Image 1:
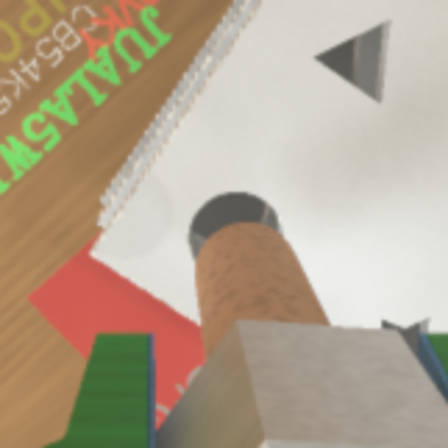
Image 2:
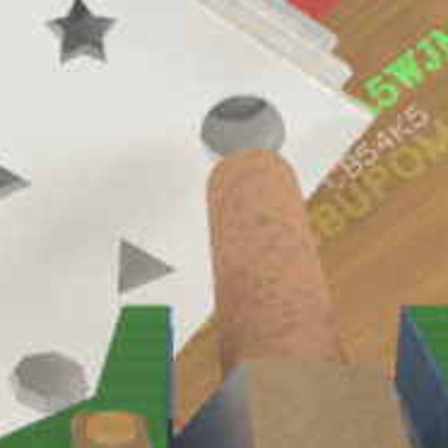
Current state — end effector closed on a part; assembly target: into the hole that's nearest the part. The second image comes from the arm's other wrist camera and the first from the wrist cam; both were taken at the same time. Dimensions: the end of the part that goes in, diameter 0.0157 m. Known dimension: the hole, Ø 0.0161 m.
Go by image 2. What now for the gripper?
It's lined up and straight, so push it straight in.
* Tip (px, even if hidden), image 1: (245, 270)
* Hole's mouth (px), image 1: (235, 238)
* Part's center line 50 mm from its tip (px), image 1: (284, 395)
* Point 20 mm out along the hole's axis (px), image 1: (245, 269)
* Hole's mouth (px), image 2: (242, 134)
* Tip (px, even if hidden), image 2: (251, 185)
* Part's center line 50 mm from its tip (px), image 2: (283, 370)
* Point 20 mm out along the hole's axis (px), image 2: (250, 183)
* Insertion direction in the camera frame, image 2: [0.00, -0.48, 0.88]
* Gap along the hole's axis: 20.7 mm
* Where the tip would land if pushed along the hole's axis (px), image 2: (243, 134)
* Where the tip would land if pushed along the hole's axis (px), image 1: (235, 238)
